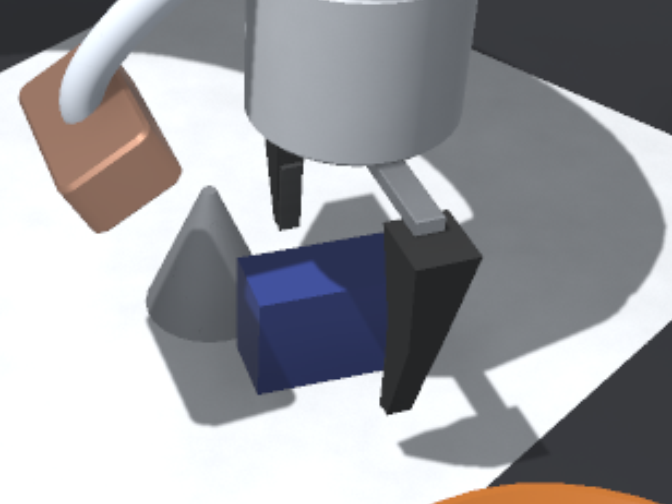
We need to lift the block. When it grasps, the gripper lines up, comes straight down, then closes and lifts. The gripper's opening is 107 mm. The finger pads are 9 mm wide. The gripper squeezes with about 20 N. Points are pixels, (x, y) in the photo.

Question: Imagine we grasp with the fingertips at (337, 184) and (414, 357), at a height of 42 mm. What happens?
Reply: It's held firmly, and lifts cleanly.
